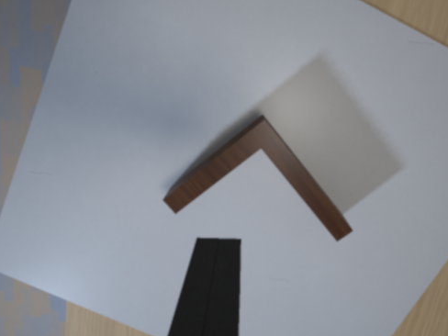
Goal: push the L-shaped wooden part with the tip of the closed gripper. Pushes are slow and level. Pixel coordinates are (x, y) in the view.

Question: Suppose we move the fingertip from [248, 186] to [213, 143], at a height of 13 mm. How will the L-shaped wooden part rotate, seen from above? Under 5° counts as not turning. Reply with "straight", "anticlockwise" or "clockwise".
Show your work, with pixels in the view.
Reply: In the view, it goes mostly up.
The center of mass is at [262, 173].
The push's line passes left of the center of mass.
Pushing up, left of the center of mass, turns it clockwise.
Answer: clockwise
